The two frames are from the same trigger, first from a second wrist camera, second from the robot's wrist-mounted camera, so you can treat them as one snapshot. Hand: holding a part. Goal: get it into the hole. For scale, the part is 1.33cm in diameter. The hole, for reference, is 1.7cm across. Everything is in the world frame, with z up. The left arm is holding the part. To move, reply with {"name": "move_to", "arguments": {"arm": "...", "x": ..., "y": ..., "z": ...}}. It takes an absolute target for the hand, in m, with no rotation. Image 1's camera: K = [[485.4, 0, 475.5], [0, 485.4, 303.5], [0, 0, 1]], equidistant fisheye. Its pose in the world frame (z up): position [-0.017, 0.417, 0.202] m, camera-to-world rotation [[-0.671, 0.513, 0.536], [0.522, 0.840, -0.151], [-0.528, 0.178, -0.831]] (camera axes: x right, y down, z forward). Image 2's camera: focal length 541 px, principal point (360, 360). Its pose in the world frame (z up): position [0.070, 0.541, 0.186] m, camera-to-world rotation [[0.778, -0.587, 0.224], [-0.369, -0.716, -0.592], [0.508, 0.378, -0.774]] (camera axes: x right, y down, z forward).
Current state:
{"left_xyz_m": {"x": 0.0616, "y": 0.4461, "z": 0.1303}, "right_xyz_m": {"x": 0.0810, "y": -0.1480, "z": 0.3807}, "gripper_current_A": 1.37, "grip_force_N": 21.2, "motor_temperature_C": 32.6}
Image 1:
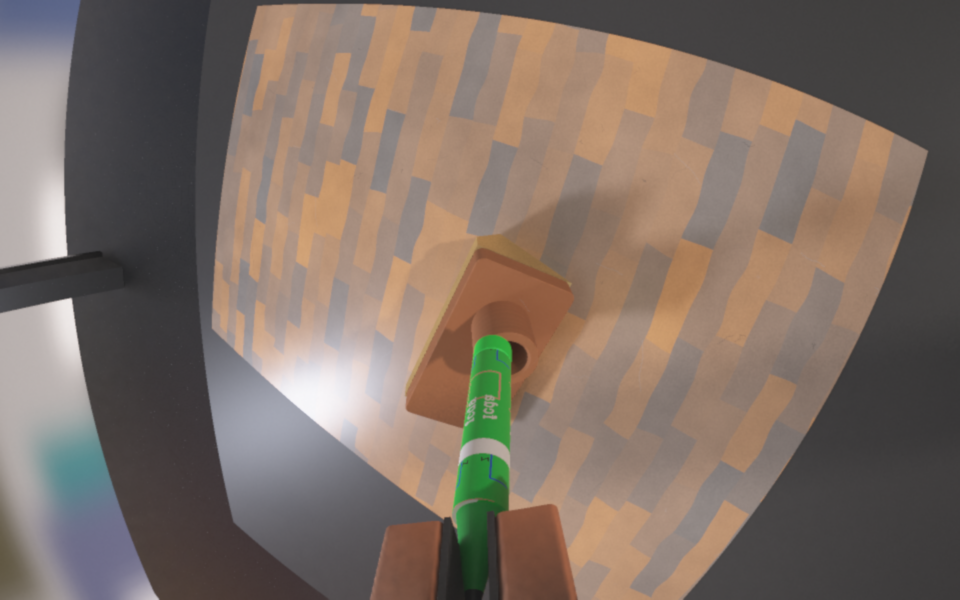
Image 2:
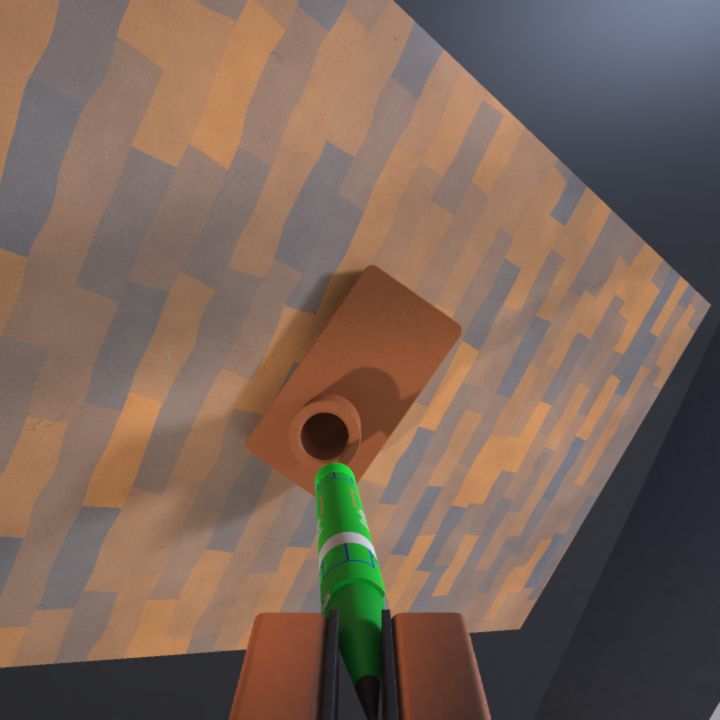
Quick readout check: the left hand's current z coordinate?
0.1303 m
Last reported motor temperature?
32.6 C
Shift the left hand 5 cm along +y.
{"name": "move_to", "arguments": {"arm": "left", "x": 0.0616, "y": 0.4961, "z": 0.1303}}
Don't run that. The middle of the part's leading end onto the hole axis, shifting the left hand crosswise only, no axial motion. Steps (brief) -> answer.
Now at {"x": 0.0616, "y": 0.4461, "z": 0.1303}
Move by {"x": 0.0045, "y": 0.0111, "z": -0.0067}
x: 0.0616 + 0.0045 = 0.0661
y: 0.4461 + 0.0111 = 0.4572
z: 0.1303 - 0.0067 = 0.1236
So: {"name": "move_to", "arguments": {"arm": "left", "x": 0.0661, "y": 0.4572, "z": 0.1236}}
